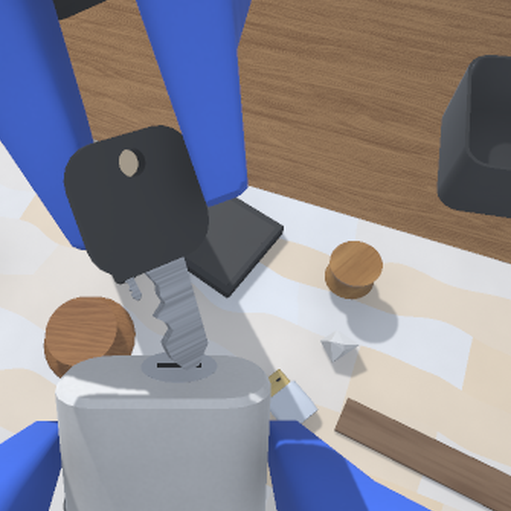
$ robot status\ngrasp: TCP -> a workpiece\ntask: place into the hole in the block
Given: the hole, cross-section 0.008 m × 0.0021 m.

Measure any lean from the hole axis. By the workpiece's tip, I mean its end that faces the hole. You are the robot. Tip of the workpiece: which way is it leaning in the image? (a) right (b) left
a
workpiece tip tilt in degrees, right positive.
15
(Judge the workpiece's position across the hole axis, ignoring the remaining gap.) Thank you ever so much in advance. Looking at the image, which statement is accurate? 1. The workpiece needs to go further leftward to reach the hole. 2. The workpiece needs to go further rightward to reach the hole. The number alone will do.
1
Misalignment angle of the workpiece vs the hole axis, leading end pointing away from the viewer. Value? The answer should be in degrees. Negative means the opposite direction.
5
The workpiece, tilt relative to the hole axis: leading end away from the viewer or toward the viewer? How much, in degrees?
Away, 5°
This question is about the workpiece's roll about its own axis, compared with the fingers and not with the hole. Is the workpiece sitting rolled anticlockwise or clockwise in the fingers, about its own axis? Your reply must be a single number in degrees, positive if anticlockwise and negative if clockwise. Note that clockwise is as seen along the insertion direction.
29
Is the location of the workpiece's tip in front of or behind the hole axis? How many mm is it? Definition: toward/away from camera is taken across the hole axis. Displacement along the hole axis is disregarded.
In front, 4.8 mm
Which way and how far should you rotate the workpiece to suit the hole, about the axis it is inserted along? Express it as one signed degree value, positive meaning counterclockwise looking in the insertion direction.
-28°
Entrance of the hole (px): (179, 365)
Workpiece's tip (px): (190, 366)
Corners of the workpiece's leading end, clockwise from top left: (182, 367), (193, 361), (199, 365), (187, 371)
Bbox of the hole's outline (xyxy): [156, 363, 201, 368]
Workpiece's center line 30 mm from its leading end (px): (138, 193)
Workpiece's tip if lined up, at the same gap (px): (179, 355)
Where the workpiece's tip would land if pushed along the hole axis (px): (190, 376)
